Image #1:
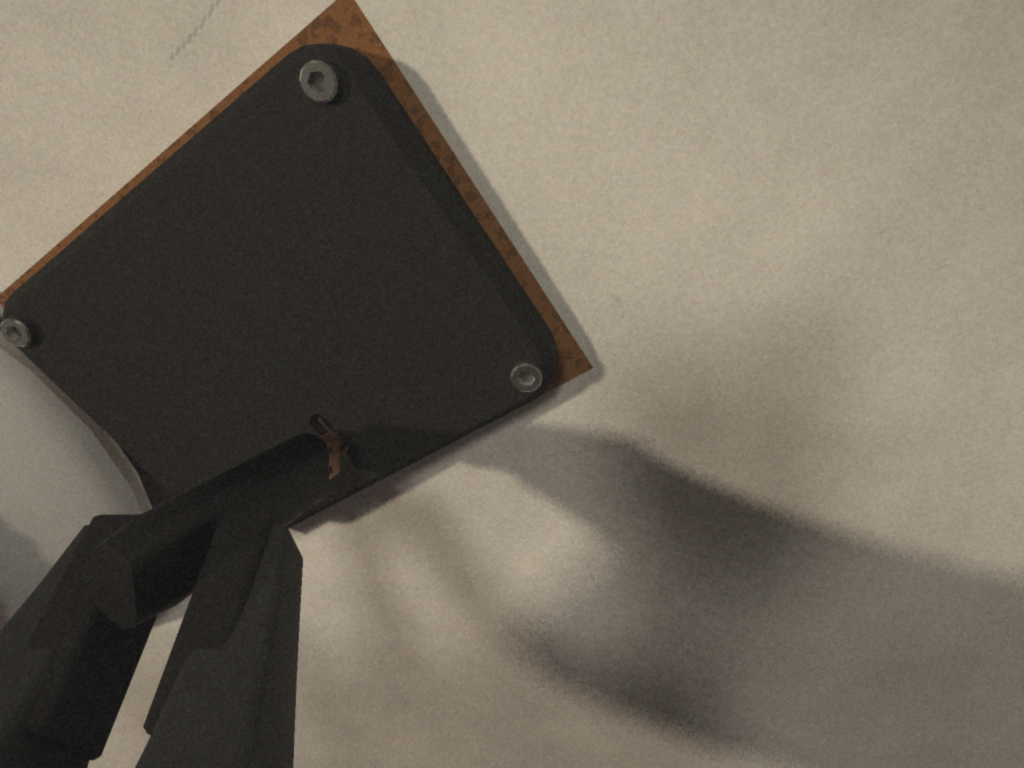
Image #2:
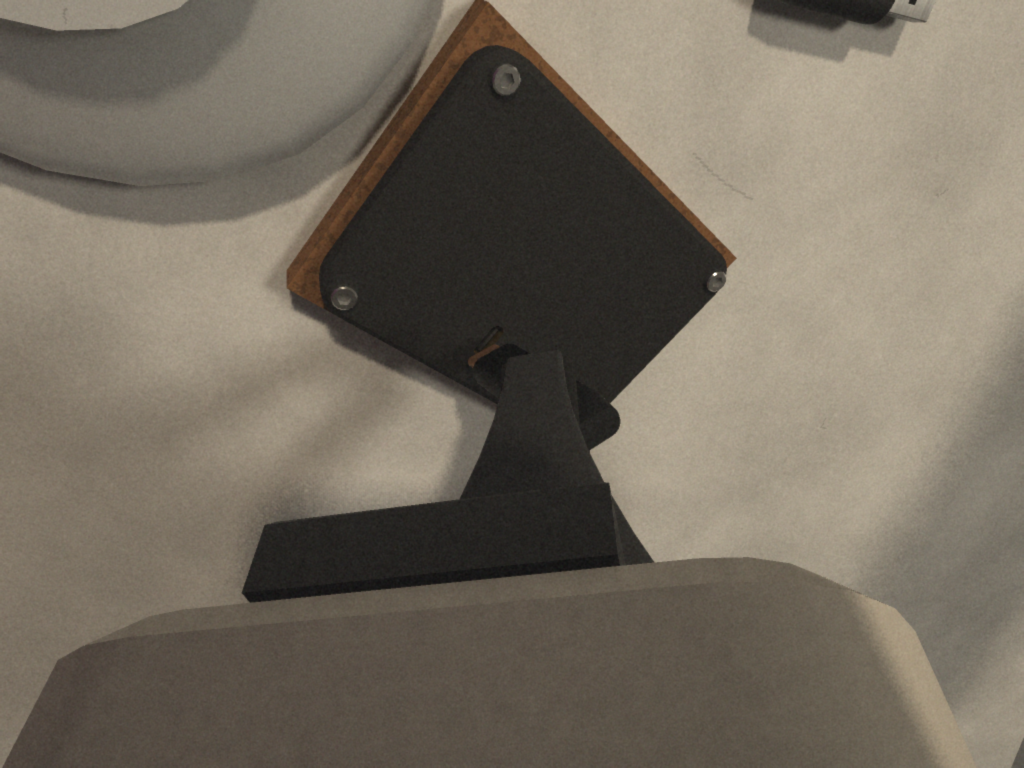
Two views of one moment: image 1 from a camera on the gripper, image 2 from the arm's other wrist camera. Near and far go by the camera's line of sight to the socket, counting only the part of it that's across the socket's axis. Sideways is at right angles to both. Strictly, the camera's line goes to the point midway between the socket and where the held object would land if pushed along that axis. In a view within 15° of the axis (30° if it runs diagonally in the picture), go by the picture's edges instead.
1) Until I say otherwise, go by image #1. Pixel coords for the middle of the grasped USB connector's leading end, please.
[333, 452]
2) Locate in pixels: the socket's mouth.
[328, 434]
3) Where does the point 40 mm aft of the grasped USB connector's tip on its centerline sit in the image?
[156, 561]
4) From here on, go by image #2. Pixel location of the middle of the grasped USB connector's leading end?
[483, 355]
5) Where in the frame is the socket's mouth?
[488, 341]
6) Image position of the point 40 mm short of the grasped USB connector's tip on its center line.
[576, 417]
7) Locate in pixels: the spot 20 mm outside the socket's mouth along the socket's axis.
[512, 390]
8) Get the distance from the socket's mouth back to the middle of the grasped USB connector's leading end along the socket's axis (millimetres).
2.3 mm
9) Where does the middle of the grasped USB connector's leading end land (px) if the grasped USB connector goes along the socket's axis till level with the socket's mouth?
[480, 350]
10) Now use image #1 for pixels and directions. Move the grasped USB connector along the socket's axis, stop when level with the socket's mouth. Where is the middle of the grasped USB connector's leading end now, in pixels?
[338, 445]
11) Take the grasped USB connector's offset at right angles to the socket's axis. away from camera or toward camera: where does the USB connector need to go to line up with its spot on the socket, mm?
toward camera, 1.2 mm
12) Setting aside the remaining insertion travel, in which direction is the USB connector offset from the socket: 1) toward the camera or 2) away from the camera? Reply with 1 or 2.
2
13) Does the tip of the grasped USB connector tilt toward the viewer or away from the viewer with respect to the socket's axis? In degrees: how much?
Away, 7°
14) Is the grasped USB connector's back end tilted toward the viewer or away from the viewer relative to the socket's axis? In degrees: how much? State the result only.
Toward, 7°
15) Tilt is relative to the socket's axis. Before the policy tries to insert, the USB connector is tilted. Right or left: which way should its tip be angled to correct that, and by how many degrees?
Left, 16 degrees
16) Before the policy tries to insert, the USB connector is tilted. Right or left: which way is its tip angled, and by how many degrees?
Right, 16 degrees
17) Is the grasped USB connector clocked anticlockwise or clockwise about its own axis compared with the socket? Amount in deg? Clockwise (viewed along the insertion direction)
Clockwise, 33°
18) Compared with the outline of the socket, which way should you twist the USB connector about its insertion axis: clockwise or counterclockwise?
Twist it counterclockwise.
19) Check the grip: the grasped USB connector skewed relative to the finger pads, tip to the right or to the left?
Right
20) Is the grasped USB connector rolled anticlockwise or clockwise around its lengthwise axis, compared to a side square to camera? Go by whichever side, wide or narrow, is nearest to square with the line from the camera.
Clockwise
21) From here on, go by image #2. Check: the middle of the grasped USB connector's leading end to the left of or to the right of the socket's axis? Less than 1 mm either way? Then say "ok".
Left
